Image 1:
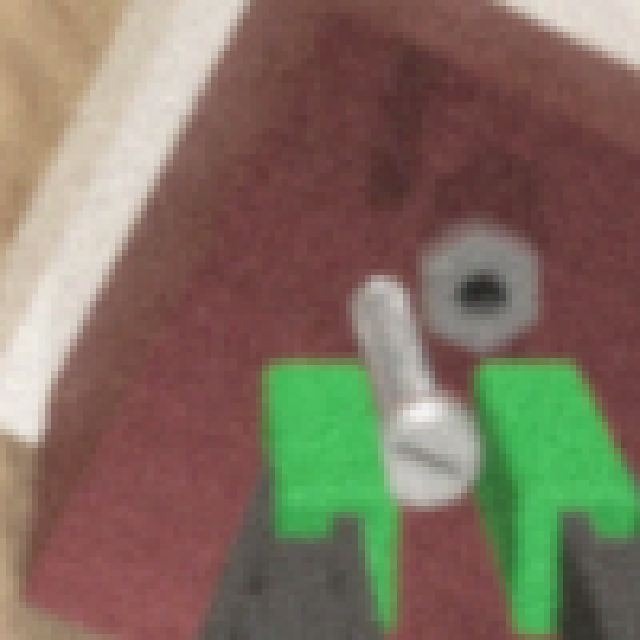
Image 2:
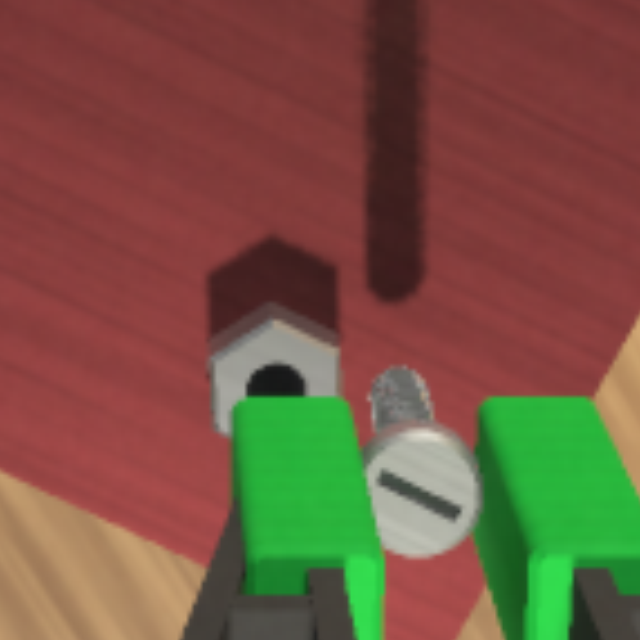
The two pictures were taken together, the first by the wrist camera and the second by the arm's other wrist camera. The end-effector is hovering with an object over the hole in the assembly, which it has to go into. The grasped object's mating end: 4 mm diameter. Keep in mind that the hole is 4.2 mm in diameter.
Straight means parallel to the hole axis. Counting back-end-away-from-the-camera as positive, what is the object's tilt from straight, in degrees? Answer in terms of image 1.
6 degrees

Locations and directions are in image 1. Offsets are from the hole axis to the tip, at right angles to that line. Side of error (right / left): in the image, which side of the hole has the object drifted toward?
Left

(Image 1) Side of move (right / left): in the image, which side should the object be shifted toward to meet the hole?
Right
